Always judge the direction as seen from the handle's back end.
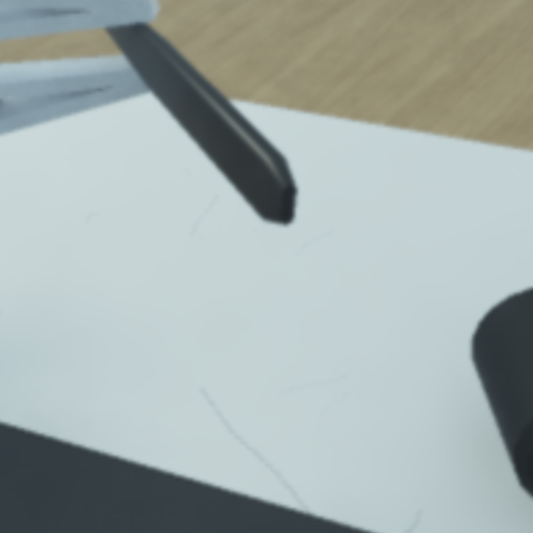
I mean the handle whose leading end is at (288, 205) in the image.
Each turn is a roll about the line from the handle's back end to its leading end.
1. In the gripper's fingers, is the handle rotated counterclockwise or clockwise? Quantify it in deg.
counterclockwise, 14.3°
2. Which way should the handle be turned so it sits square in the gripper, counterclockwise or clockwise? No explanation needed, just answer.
clockwise
